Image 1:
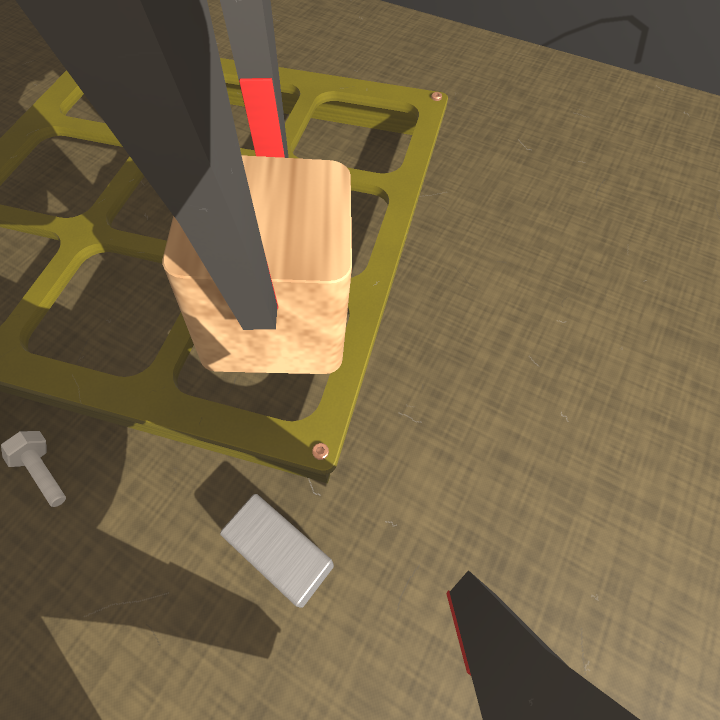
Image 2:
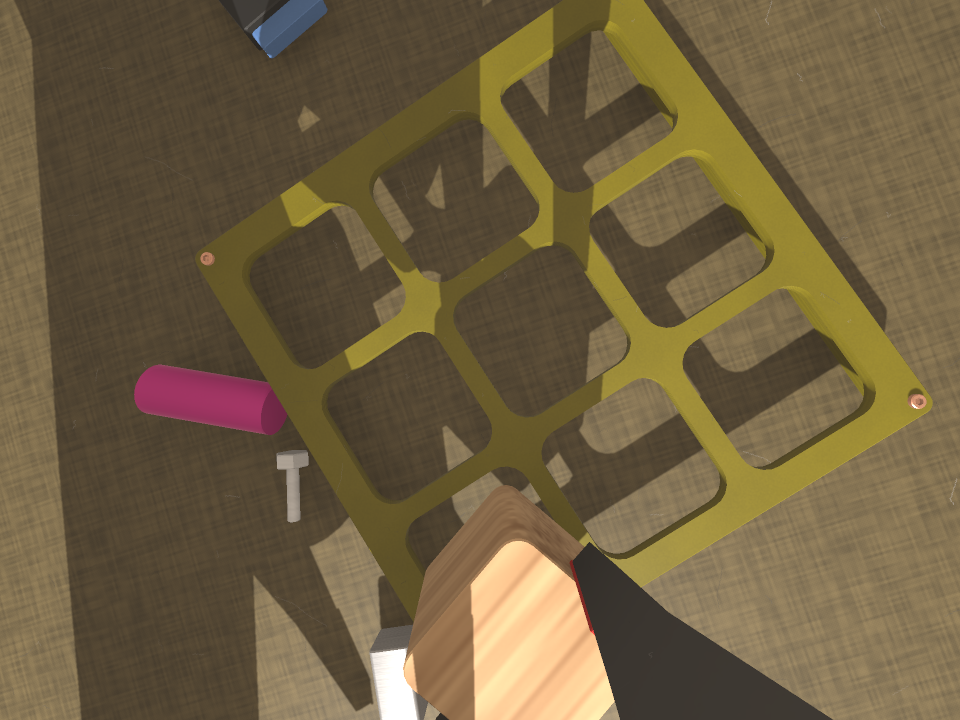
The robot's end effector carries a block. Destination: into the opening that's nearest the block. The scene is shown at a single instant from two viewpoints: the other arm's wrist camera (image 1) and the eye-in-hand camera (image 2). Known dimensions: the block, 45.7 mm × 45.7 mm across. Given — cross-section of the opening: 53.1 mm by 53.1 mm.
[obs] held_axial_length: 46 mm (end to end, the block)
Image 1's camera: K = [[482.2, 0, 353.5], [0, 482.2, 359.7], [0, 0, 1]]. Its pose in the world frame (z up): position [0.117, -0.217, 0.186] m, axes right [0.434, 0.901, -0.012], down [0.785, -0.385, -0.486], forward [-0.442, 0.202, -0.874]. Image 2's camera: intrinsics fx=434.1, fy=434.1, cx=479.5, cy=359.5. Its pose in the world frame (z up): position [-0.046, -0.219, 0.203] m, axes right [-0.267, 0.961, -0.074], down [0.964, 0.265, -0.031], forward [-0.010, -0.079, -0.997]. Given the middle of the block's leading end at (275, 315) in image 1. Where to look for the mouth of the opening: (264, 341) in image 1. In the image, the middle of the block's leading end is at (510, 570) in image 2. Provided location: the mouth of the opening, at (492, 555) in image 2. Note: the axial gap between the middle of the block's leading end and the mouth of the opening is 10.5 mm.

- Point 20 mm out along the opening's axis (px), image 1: (253, 309)
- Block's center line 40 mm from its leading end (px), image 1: (265, 227)
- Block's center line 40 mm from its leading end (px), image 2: (523, 647)
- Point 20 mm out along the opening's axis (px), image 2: (489, 581)
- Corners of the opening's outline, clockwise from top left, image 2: (395, 531), (513, 456), (593, 580), (471, 655)
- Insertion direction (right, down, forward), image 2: [0.07, 0.03, 1.00]
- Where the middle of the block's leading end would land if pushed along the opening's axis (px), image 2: (510, 557)
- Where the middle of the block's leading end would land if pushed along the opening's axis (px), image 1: (280, 331)

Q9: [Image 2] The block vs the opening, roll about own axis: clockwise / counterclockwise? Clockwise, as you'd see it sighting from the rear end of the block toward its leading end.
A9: Counterclockwise

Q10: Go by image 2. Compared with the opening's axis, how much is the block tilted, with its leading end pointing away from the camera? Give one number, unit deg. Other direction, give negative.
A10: -2

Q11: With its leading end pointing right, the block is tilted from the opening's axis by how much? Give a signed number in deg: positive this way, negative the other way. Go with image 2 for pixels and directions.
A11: -5

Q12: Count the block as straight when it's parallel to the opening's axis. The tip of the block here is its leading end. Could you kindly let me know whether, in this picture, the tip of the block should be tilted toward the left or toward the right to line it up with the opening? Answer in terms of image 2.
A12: The tip should be tilted toward the right.
